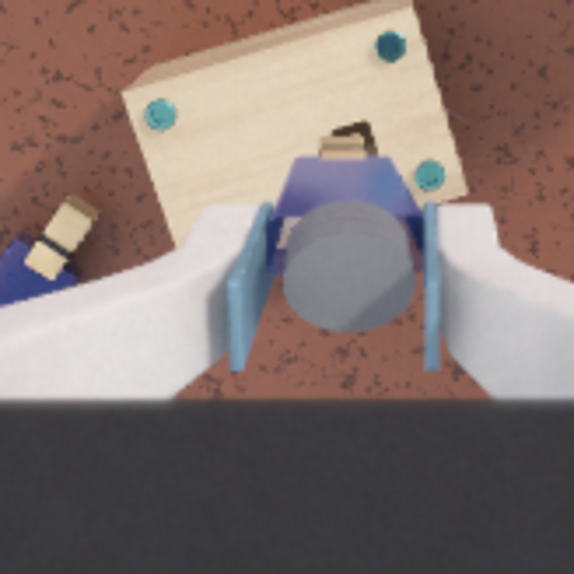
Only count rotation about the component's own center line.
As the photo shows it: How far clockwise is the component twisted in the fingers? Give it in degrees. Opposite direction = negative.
0
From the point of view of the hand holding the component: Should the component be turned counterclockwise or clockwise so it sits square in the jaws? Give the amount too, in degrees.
0 degrees
